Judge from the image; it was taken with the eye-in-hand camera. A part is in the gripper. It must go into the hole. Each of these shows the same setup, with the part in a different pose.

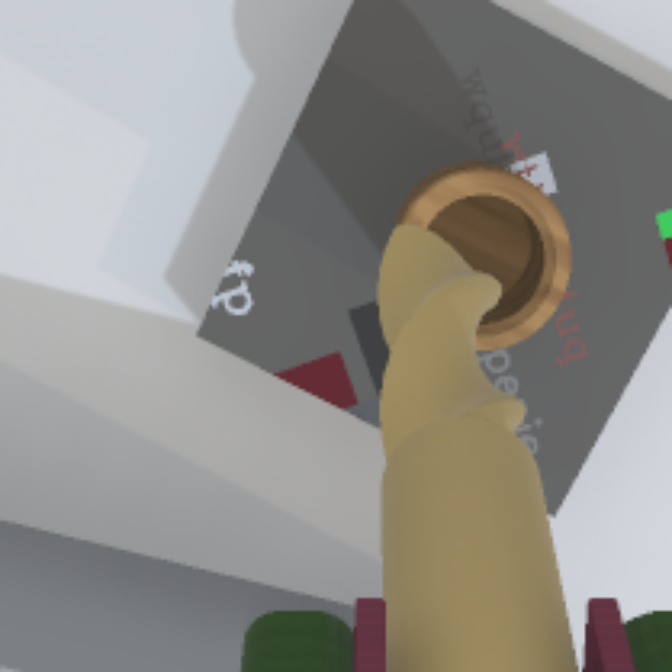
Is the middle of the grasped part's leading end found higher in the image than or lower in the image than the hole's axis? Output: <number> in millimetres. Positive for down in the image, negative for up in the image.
-0.2
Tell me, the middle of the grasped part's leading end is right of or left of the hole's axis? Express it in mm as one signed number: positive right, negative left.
-5.4
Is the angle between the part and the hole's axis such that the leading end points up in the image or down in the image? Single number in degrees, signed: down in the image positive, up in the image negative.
-13
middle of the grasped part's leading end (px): (436, 269)
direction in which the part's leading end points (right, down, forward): [0.00, -0.52, 0.85]

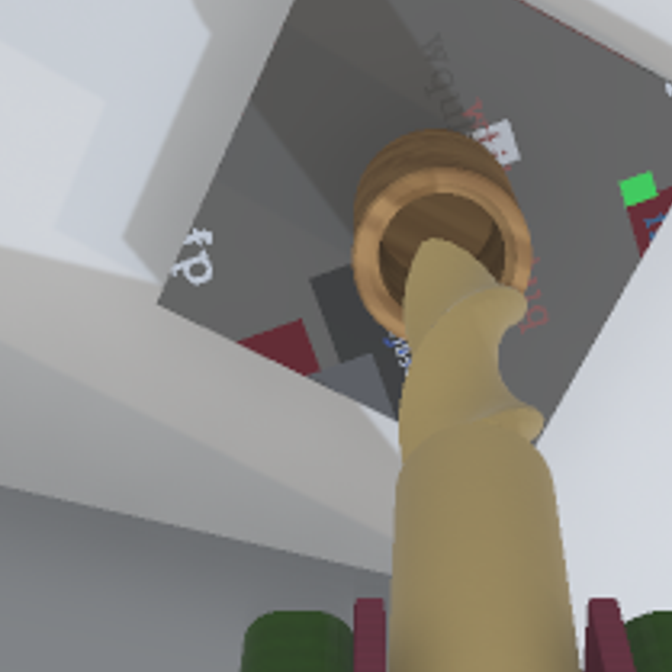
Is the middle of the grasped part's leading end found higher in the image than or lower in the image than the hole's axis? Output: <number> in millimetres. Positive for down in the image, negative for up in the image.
-0.1
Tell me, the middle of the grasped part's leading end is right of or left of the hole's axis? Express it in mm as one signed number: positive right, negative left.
1.9
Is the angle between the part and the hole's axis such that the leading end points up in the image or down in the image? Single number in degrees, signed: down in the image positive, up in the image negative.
-4
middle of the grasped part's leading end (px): (464, 284)
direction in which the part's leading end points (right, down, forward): [0.03, -0.50, 0.86]

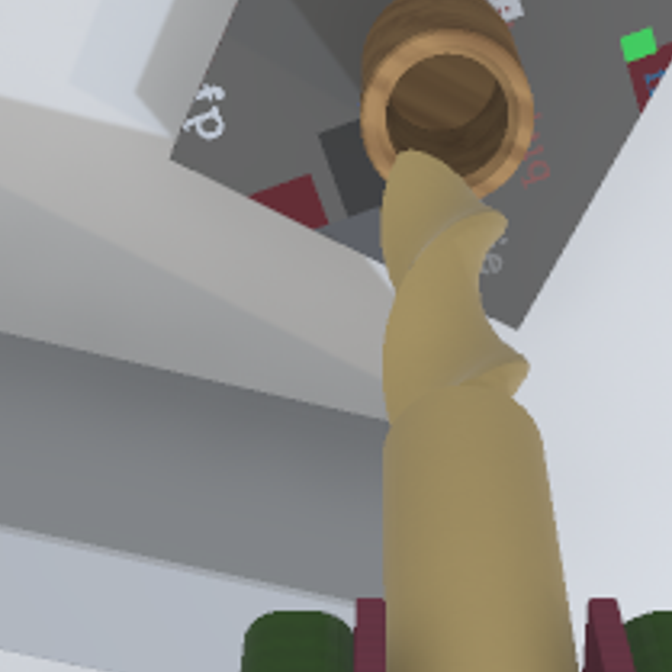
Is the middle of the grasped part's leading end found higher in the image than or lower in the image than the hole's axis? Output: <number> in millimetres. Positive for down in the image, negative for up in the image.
1.1
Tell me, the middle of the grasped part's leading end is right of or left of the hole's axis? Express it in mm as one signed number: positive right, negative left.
-1.7
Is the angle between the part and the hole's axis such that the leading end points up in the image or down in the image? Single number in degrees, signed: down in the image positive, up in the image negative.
-5
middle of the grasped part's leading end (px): (441, 196)
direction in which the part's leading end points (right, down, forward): [0.00, -0.60, 0.80]

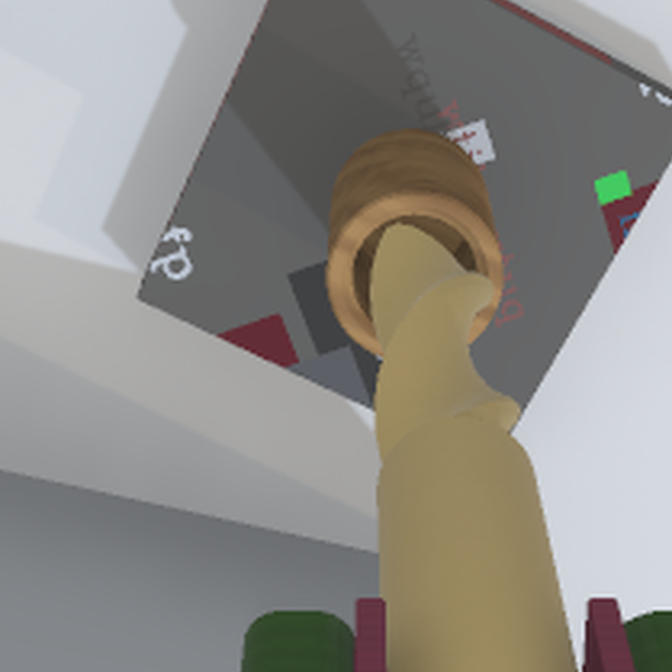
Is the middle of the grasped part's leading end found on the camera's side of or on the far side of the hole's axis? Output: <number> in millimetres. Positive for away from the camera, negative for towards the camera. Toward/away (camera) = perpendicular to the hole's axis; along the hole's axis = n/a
-5.7
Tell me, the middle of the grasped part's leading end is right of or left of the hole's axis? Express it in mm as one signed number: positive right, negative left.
1.6
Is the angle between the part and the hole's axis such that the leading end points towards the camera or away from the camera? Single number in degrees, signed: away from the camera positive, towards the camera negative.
0
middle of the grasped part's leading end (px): (428, 269)
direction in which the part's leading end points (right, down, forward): [-0.01, -0.52, 0.85]

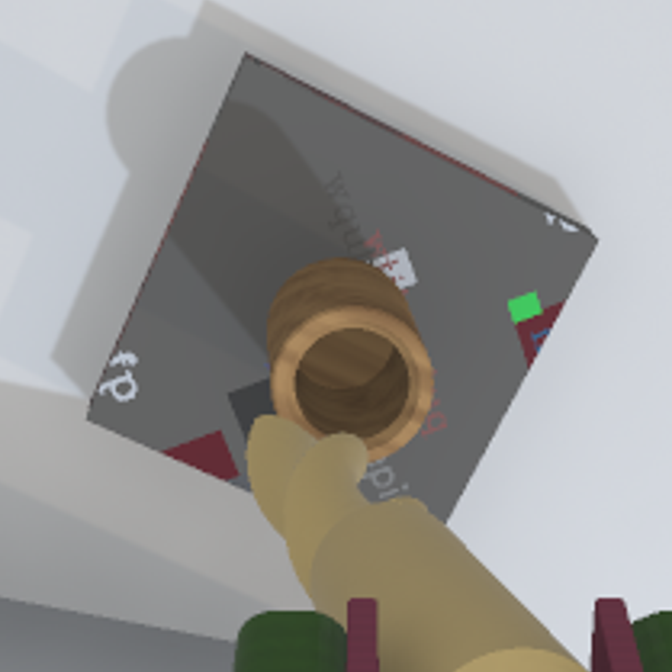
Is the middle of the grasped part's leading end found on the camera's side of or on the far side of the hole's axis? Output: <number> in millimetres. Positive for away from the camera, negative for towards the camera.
-1.5
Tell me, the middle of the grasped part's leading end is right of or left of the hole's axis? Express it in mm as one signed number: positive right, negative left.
-7.8
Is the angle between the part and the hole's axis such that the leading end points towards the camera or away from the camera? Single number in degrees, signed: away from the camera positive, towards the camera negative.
7
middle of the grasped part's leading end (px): (297, 457)
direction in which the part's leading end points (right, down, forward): [-0.17, -0.30, 0.94]

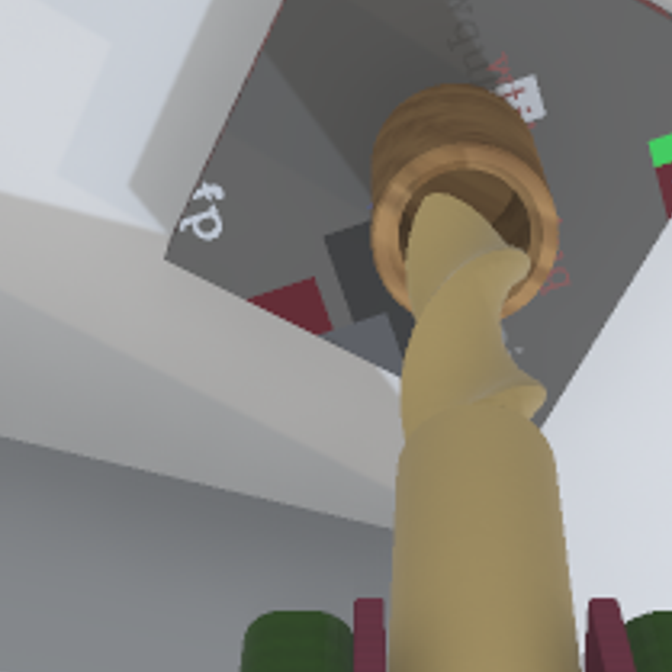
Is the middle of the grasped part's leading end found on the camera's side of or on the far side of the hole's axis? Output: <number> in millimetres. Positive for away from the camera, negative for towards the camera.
-1.6
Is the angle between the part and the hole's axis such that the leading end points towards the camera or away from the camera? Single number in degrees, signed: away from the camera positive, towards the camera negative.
-2
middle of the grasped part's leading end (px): (467, 239)
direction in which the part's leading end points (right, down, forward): [0.03, -0.55, 0.83]
